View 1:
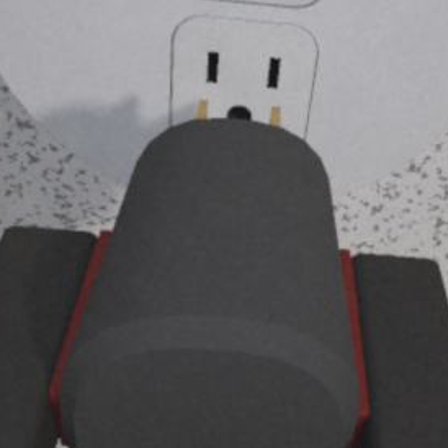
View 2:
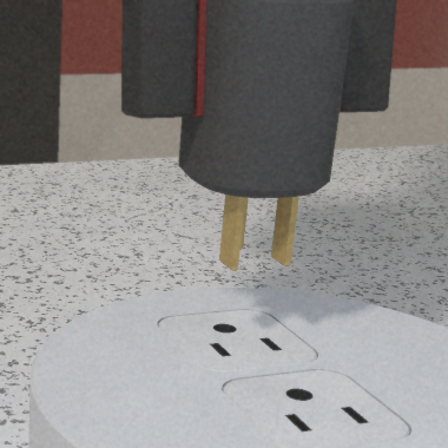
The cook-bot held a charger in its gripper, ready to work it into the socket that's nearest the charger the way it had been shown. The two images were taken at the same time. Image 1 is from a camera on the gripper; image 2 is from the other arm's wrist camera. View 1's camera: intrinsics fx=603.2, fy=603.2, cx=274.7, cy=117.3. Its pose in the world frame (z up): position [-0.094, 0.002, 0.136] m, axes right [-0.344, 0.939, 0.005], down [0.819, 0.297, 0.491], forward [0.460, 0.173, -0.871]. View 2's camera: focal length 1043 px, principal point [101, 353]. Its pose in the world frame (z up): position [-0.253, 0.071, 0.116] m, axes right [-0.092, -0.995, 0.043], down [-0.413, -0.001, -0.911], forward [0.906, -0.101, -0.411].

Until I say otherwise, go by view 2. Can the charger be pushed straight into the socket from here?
Yes. It's lined up and straight, so guide it straight in.
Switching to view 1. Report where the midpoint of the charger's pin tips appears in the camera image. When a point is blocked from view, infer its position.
[236, 141]
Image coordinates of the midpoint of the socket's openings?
[241, 92]
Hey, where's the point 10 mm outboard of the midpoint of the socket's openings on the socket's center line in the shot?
[239, 115]
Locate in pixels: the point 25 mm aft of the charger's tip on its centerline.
[228, 230]
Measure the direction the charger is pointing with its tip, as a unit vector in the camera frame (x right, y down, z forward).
[0.00, -0.49, 0.87]
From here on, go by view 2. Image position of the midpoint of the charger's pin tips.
[244, 256]
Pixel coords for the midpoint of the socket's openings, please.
[235, 338]
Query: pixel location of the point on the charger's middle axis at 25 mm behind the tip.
[255, 145]
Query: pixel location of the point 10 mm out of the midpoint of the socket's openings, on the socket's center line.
[240, 297]
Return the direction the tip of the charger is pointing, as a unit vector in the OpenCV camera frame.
[-0.04, 0.91, 0.41]
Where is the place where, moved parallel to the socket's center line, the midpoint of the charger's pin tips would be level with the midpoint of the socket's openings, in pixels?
[235, 338]
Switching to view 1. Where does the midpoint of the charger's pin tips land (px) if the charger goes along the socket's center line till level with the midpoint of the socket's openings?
[241, 92]
